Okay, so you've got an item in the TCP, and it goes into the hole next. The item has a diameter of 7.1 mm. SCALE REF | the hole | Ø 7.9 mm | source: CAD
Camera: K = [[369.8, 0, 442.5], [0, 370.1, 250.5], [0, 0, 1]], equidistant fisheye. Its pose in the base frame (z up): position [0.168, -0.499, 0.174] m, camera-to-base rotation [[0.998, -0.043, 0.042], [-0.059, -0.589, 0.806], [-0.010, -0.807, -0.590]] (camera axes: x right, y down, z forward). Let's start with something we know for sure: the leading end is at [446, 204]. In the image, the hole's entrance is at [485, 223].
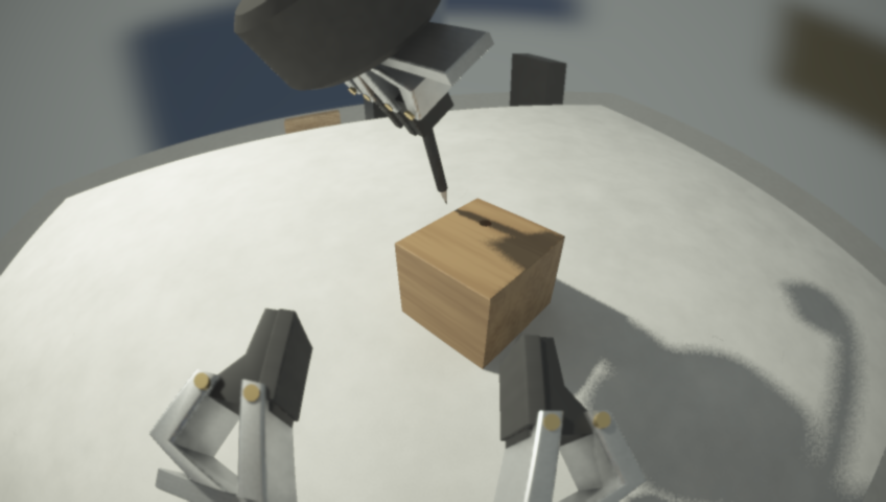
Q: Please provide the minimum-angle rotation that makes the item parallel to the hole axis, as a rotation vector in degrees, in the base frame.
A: [-17, 11, 0]
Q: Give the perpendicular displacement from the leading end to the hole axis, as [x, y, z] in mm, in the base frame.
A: [22.1, -21.8, 0.0]
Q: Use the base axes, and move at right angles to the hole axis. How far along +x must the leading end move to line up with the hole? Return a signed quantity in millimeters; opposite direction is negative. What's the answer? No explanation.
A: +22.1
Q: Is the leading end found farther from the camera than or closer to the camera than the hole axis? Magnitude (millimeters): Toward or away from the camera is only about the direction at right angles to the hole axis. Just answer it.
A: 18.9 mm farther
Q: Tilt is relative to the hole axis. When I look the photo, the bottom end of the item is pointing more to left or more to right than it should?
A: right
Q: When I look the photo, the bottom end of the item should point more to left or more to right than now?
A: left
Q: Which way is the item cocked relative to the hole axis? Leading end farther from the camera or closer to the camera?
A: Farther
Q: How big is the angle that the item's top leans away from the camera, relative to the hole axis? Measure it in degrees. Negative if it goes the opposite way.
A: -18
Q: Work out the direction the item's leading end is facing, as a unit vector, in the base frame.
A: [0.19, 0.28, -0.94]
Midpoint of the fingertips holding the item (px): [422, 113]
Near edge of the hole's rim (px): [485, 226]
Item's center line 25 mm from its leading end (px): [439, 175]
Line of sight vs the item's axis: 45°
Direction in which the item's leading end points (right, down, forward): [0.19, 0.58, 0.79]
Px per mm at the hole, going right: 1.6
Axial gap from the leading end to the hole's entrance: 2.2 mm
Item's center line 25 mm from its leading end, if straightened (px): [446, 168]
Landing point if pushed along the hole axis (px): [446, 206]
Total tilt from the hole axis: 20°
